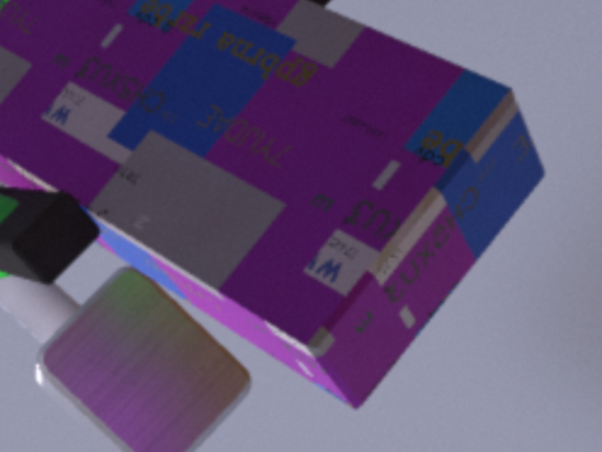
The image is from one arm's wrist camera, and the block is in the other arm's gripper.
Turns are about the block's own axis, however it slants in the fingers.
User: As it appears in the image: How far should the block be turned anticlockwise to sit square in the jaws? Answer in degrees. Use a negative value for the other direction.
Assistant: -7

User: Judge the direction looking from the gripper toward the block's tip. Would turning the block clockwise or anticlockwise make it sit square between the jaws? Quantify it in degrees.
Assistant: Anticlockwise, 7°

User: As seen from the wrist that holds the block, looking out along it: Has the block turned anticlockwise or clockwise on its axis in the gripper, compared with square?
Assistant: Clockwise

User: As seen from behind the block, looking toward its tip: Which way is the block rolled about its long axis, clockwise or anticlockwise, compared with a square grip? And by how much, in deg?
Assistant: Clockwise, 7°
